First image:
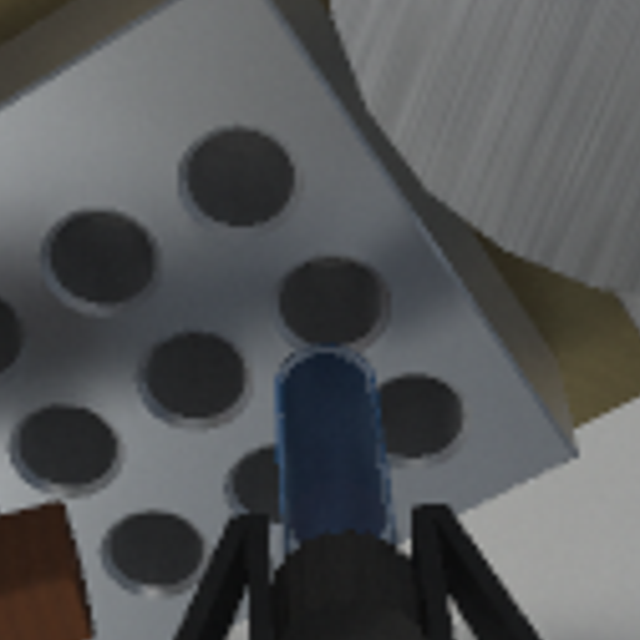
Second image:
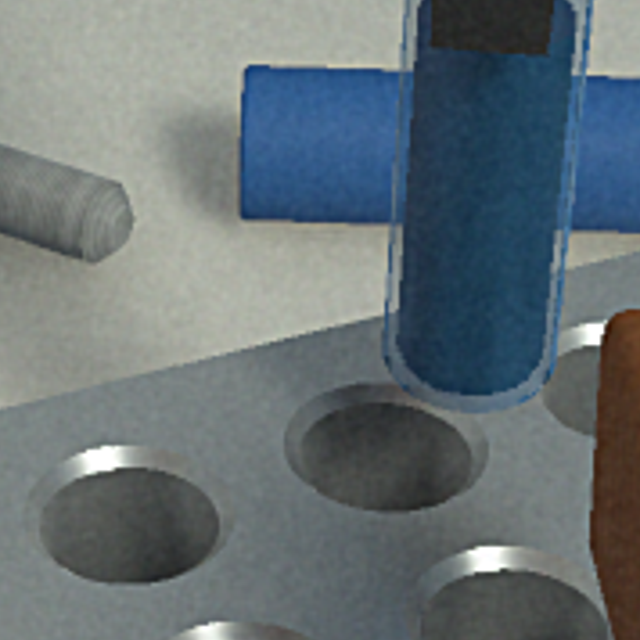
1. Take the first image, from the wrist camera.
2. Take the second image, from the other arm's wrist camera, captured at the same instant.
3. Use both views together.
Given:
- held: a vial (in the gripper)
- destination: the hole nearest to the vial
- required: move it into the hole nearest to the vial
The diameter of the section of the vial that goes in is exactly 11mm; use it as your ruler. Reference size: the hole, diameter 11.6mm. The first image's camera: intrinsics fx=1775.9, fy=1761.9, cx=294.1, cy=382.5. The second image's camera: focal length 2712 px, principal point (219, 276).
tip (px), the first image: (324, 382)
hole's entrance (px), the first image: (330, 307)
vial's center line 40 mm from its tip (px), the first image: (347, 617)
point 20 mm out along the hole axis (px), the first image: (333, 405)
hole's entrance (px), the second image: (385, 445)
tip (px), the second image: (467, 367)
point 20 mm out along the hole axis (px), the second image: (401, 193)
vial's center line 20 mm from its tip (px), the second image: (490, 94)
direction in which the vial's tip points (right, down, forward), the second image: [-0.02, 0.84, 0.55]
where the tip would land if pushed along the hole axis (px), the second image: (459, 460)
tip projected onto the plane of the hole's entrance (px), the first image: (324, 345)
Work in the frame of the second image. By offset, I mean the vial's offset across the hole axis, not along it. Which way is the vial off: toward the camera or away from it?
Toward the camera, 1 mm.
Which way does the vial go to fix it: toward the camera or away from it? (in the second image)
Away from the camera, 1 mm.
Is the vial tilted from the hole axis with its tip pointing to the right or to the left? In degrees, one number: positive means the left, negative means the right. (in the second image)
0
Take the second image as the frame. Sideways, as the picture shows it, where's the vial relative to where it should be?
Too far right
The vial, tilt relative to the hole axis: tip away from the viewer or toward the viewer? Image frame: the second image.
toward
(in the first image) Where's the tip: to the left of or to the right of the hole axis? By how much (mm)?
left, 1 mm
